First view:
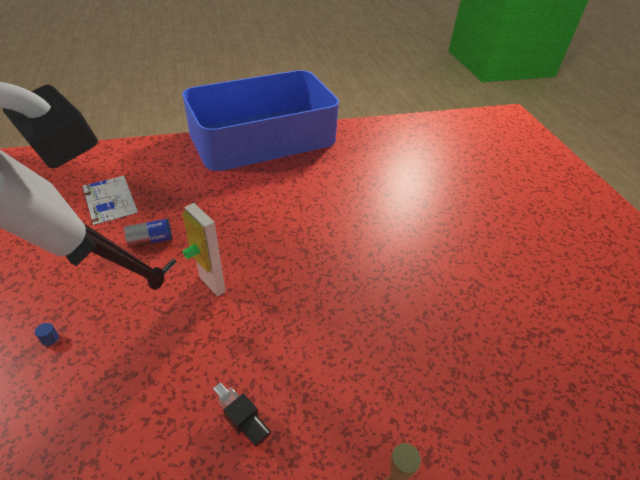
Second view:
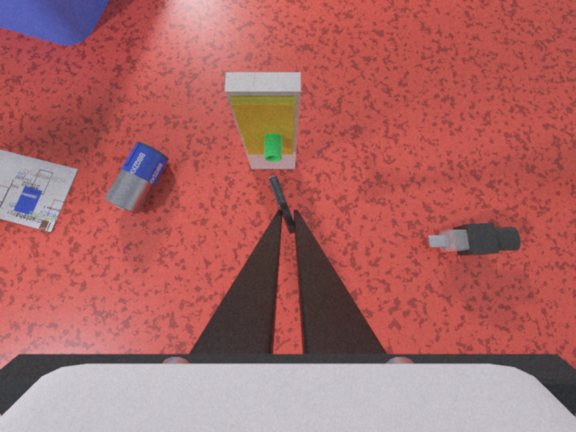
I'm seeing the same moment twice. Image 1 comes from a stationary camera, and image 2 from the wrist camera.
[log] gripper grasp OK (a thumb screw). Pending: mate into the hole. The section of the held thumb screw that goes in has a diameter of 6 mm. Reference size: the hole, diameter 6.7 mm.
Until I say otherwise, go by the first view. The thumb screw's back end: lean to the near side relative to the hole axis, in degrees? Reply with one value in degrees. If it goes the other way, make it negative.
+13
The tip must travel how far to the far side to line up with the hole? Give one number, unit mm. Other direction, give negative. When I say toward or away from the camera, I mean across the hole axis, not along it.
0
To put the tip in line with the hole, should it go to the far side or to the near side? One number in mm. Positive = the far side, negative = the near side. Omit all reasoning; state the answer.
0
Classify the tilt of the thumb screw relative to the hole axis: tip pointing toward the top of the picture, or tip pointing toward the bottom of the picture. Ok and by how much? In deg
Up, 15°
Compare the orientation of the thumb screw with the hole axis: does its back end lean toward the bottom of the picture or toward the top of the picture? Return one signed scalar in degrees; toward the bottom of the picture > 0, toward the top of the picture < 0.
+15
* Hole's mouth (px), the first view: (185, 254)
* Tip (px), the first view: (174, 260)
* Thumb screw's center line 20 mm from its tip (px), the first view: (160, 274)
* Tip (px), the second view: (272, 177)
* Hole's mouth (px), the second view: (273, 158)
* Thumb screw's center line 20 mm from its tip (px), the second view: (284, 209)
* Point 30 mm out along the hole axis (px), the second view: (272, 208)
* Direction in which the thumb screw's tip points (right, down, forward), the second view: [-0.34, -0.92, 0.17]
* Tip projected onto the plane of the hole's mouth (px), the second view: (273, 158)
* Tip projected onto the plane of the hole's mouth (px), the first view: (185, 254)
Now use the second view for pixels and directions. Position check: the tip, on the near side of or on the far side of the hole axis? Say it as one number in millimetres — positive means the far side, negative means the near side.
0
